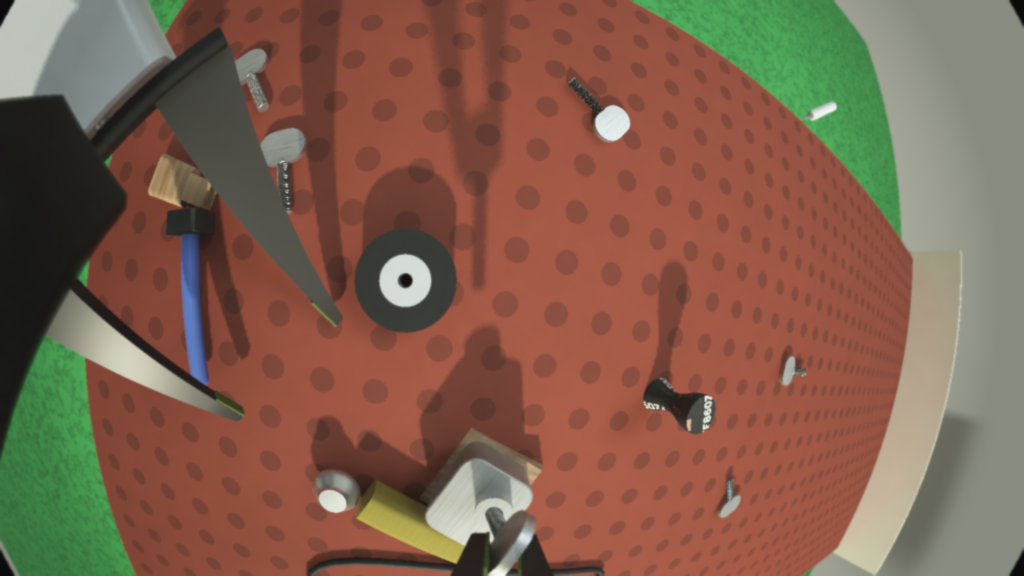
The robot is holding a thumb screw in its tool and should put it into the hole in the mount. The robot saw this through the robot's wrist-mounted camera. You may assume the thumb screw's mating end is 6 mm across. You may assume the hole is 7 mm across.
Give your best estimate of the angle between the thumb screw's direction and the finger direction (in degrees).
20

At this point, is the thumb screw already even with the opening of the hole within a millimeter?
No

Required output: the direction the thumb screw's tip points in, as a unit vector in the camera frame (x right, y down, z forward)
[-0.18, 0.31, 0.93]

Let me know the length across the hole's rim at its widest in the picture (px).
18

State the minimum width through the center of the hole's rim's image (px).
15

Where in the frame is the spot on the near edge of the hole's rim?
[493, 506]

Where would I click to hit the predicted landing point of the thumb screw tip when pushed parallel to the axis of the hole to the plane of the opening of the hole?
[492, 502]

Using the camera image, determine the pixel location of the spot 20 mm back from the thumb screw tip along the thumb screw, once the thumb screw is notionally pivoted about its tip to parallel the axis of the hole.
[493, 545]

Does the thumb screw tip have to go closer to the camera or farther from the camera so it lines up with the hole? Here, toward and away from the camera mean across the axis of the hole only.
Farther

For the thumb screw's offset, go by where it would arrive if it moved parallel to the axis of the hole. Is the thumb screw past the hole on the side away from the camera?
No

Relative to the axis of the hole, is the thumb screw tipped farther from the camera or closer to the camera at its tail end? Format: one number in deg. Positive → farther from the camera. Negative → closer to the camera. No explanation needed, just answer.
-12

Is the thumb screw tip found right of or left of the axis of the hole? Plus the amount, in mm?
0.3 mm left

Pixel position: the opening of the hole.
[494, 514]

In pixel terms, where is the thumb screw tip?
[493, 514]

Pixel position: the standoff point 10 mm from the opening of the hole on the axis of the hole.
[494, 527]

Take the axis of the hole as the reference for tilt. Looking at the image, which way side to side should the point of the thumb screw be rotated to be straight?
Right

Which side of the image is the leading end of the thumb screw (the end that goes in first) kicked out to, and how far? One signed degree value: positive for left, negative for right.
7°

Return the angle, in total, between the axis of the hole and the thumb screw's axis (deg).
14
